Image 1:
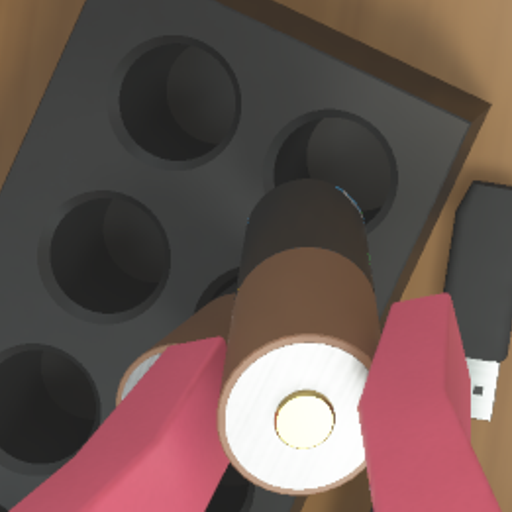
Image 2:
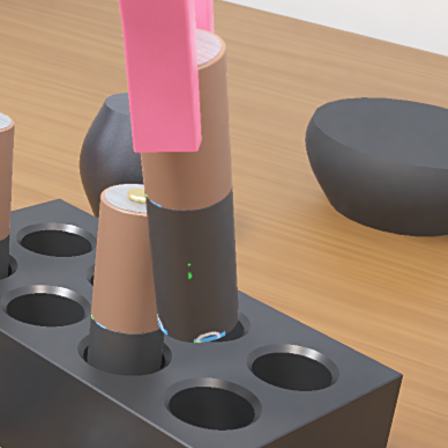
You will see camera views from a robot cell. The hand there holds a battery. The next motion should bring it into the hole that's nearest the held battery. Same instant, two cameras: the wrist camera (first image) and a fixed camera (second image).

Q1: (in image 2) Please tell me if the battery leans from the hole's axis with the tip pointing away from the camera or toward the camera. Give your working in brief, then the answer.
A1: If it were straight, the battery would be seen about 63° from end-on
It's seen about 52° from end-on
Its back end leans 63 - 52 = 11° toward the camera, so its tip points away from the camera
Answer: Away

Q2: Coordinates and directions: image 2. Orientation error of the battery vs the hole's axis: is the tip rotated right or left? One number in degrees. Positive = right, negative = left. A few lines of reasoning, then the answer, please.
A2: Tip at (198, 318)
30 mm back along its center line: (189, 204)
If it were straight, that would be at (215, 192)
The difference has a component of 23.0 px left
At about 4.74 px/mm, that's 23.0 / 4.74 = 4.9 mm
Its back end leans asin(4.9 / 30) = 9° that way, so its tip points right
Answer: 9

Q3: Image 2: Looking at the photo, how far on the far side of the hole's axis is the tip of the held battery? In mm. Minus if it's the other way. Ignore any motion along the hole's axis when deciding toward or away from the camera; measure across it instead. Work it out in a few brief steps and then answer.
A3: Image 2: tip at (198, 318), hole at (212, 403)
Image 1: tip at (306, 235), hole at (330, 177)
Let g be the gap along the axis, d the offset away from image 2's camera, and s the offset to the right in image 2
s ≈ -5.9 mm
In image 2 it looks 18.4 mm out along the axis: 0.86 g + 0.51 d + 0.01 s = 18.4
In image 1 it looks 7.9 mm out along the axis: 0.27 g + 0.91 d - 0.32 s = 7.9
Solving: g = 21.3 mm, d = 0.3 mm
Answer: 0.3

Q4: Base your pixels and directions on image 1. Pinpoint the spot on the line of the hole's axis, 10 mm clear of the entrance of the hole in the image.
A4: (316, 186)

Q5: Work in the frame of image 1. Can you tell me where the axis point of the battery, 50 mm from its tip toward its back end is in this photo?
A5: (305, 361)

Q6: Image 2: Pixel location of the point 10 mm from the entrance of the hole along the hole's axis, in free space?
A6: (218, 366)

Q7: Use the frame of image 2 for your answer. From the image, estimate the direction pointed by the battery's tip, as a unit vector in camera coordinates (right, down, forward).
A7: [0.06, 0.73, 0.68]

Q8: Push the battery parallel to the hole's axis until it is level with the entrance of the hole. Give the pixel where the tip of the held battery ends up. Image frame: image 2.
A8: (187, 398)

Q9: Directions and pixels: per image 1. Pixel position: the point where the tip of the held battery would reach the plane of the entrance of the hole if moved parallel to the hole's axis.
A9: (336, 211)

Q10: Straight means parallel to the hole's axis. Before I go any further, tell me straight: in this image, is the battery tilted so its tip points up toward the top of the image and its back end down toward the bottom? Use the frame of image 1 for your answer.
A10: Yes

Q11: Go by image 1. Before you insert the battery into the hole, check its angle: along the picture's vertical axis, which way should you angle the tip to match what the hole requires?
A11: Down

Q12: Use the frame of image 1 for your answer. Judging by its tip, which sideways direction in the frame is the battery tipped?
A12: Left

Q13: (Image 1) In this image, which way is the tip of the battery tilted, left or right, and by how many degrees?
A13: Left, 14 degrees
